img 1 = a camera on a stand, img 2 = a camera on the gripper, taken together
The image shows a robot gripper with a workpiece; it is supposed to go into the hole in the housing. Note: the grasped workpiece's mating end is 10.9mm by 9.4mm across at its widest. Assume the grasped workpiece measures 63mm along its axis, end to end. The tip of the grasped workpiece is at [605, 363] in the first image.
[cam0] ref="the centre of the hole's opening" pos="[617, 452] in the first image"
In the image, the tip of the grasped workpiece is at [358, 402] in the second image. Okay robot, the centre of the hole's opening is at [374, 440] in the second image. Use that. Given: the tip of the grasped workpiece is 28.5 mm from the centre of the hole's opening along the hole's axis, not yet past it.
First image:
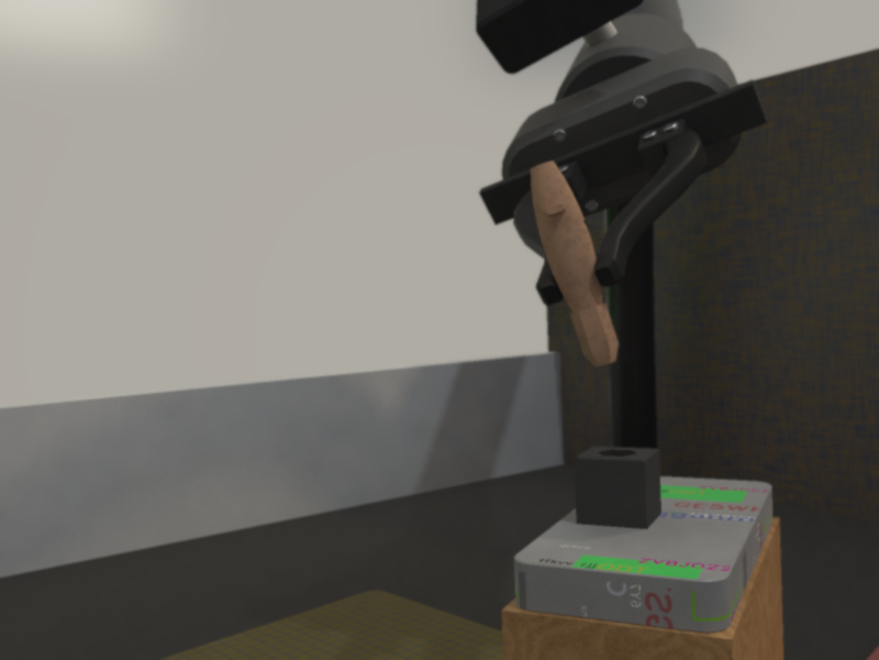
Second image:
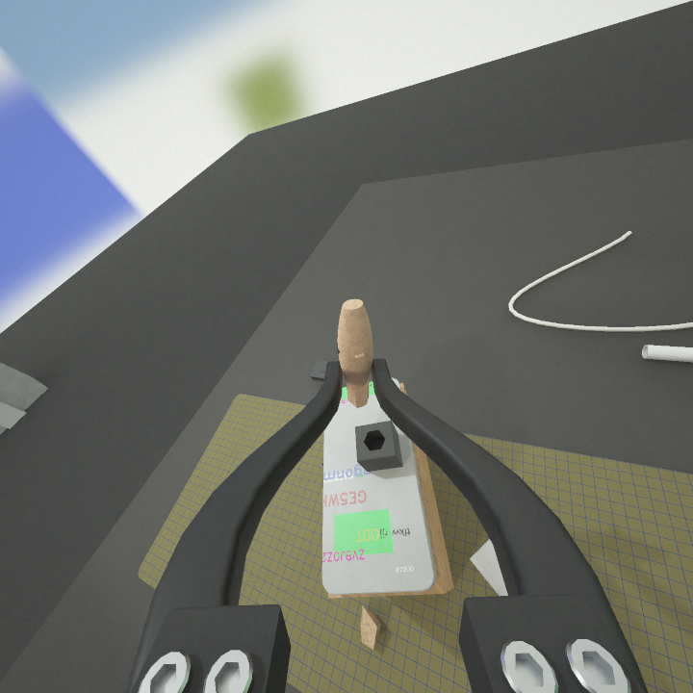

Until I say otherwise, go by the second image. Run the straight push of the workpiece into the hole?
No. Swing the workpiece's tail end 15° left and 4° down in the image, pivoting on its tip. Twist it 15° clockwise, as seen from its tail end. Shift the workpiece 9 mm down in the image. Then slide it straight in.
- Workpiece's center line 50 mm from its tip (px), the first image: [554, 205]
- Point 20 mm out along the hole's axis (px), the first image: [614, 388]
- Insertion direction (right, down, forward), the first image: [0.04, 1.00, 0.04]
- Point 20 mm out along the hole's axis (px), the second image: [364, 426]
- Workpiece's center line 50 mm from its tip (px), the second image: [354, 330]
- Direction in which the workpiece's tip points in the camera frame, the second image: [0.07, 0.68, 0.73]
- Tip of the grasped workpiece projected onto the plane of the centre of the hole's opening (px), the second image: [373, 425]
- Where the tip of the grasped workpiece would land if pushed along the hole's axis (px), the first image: [609, 458]
